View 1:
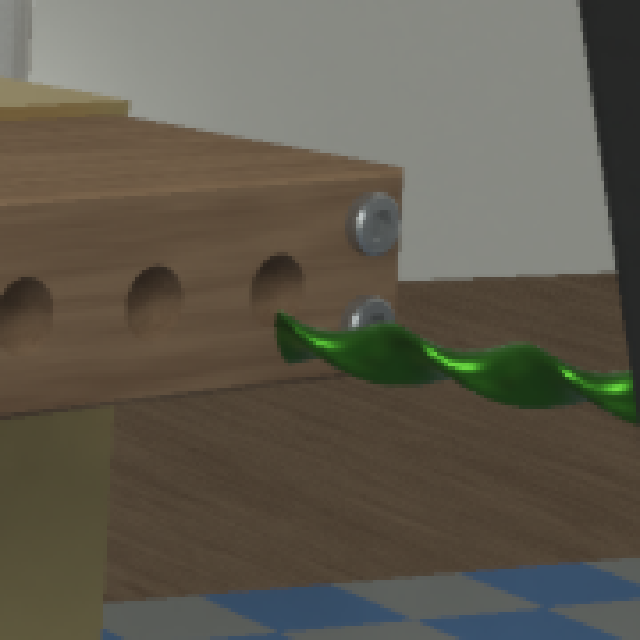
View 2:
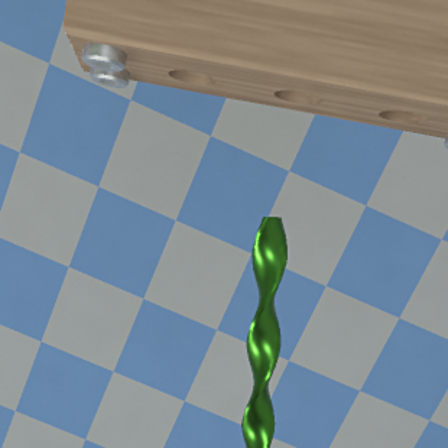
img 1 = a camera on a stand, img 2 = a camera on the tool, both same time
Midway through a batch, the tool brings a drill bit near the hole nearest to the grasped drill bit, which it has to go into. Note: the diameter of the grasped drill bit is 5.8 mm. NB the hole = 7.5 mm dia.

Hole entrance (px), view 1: [154, 303]
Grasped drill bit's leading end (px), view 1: [285, 337]
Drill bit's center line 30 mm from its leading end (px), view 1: [559, 381]
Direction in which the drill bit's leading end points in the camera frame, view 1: [-0.78, -0.08, 0.62]
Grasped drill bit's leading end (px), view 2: [272, 217]
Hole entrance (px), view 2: [298, 97]
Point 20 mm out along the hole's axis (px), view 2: [267, 231]
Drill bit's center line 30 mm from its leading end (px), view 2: [260, 398]
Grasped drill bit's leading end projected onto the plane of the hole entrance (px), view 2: [299, 98]
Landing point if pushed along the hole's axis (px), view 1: [156, 306]

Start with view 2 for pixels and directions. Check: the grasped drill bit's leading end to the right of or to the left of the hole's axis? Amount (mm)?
Right, 0.3 mm

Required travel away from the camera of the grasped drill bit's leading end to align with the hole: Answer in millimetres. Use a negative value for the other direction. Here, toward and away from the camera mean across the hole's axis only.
-0.4
